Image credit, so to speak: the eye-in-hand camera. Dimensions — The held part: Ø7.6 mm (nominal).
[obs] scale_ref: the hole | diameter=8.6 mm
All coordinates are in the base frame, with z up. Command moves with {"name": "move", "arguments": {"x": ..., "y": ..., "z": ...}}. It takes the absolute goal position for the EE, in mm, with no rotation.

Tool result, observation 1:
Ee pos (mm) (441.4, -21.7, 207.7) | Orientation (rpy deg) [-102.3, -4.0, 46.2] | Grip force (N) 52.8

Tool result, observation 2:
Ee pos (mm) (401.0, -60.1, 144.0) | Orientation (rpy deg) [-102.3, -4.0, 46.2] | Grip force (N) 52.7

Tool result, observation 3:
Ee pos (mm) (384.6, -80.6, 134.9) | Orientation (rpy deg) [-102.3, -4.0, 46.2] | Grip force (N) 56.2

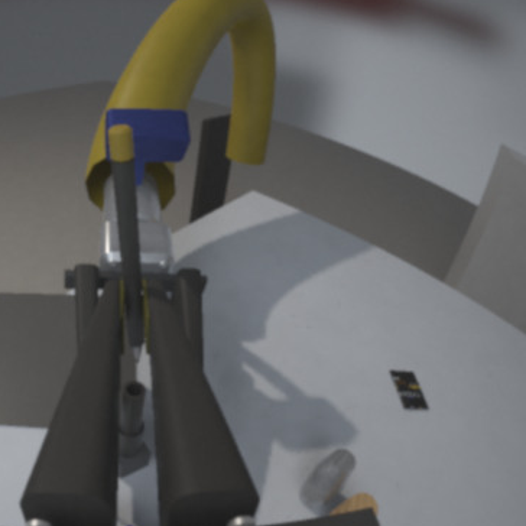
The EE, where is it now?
(384.6, -80.6, 134.9)
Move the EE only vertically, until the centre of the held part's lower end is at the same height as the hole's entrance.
{"name": "move", "arguments": {"x": 384.6, "y": -80.6, "z": 111.8}}
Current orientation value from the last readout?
[-102.3, -4.0, 46.2]
